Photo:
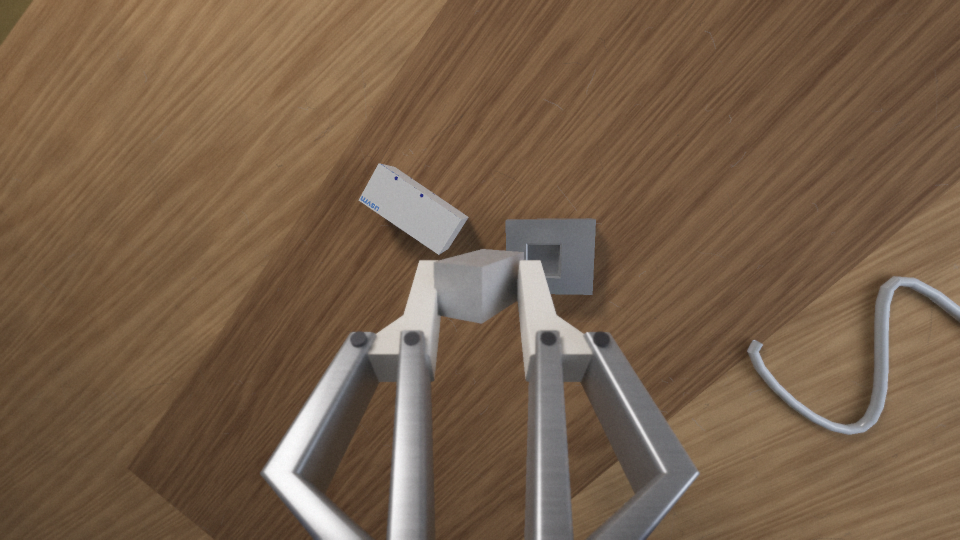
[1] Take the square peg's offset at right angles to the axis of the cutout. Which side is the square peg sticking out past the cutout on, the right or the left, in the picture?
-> left

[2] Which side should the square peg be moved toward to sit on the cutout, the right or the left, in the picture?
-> right

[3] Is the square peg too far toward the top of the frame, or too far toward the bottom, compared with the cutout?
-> Too far toward the top

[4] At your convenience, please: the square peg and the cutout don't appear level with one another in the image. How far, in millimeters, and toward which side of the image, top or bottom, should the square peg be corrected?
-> Toward the bottom, 6.1 mm

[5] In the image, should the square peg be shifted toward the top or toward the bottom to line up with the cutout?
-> Toward the bottom

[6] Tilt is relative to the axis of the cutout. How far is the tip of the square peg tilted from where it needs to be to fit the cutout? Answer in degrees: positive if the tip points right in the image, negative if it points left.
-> +21°

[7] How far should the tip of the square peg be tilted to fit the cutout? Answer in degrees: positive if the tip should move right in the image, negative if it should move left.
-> -21°
